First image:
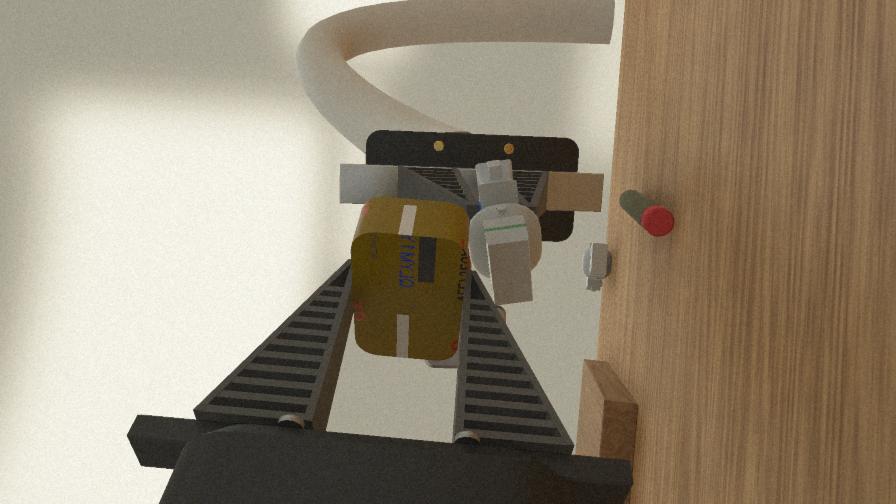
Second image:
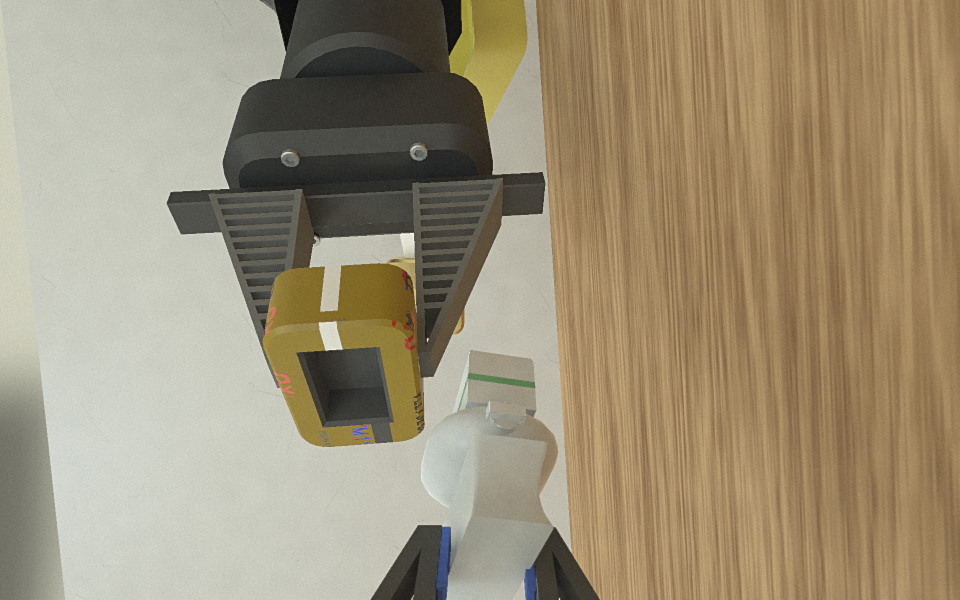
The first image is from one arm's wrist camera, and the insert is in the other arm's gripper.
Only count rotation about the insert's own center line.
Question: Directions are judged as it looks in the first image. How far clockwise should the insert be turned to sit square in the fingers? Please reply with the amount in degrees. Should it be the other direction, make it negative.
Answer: 11
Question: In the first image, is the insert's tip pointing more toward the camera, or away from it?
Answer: toward
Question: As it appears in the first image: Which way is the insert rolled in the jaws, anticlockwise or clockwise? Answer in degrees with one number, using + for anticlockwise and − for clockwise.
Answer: 11
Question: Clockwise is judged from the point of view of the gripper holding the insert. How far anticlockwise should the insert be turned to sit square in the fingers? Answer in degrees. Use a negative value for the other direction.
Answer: 11
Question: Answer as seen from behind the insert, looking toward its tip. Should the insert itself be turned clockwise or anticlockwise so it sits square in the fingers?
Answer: anticlockwise
